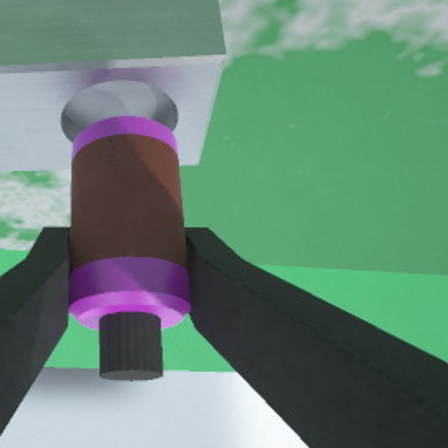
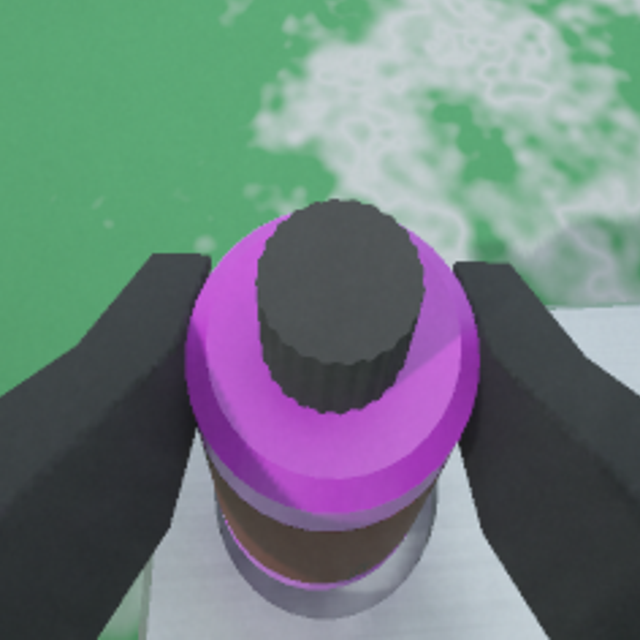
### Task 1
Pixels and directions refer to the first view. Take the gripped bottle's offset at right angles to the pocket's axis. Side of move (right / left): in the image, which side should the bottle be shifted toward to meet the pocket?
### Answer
Left
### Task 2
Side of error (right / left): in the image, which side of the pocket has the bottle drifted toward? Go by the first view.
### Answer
Right
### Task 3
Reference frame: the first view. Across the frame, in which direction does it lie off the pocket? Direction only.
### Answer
right
